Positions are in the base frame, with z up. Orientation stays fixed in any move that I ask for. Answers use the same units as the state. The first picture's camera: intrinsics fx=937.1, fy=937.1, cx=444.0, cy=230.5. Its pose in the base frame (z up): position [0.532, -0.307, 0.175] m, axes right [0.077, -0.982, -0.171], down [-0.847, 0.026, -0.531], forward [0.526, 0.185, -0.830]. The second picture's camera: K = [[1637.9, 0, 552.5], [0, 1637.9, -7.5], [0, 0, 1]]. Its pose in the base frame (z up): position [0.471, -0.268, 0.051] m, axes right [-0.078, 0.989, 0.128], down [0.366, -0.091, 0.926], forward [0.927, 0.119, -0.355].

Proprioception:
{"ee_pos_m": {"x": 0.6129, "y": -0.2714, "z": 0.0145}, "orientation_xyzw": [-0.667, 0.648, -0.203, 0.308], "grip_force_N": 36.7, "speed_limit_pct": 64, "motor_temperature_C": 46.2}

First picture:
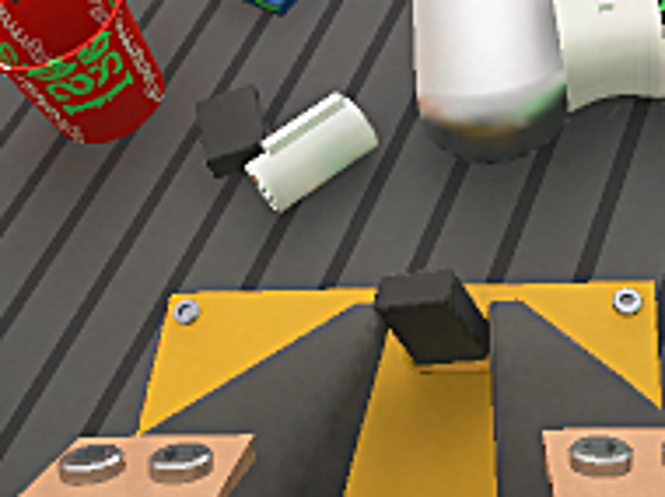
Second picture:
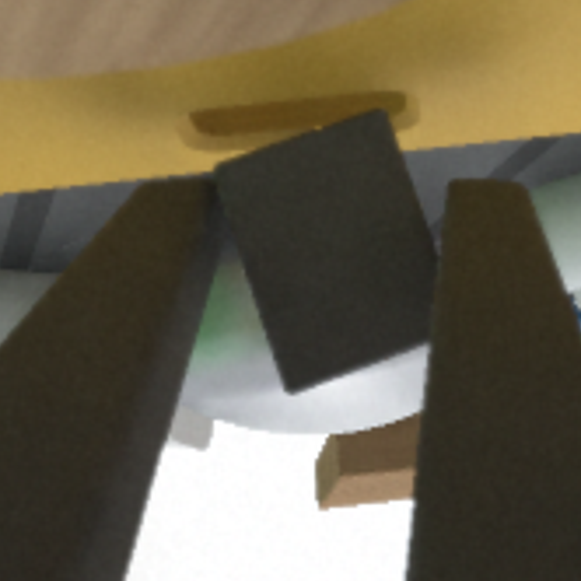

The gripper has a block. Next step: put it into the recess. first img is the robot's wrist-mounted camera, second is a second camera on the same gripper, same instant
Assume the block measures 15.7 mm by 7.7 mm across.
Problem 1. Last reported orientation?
[-0.667, 0.648, -0.203, 0.308]
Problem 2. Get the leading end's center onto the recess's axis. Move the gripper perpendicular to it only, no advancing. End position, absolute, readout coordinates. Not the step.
{"x": 0.6151, "y": -0.2712, "z": 0.0145}
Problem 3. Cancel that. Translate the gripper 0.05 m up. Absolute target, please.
{"x": 0.6129, "y": -0.2714, "z": 0.0645}
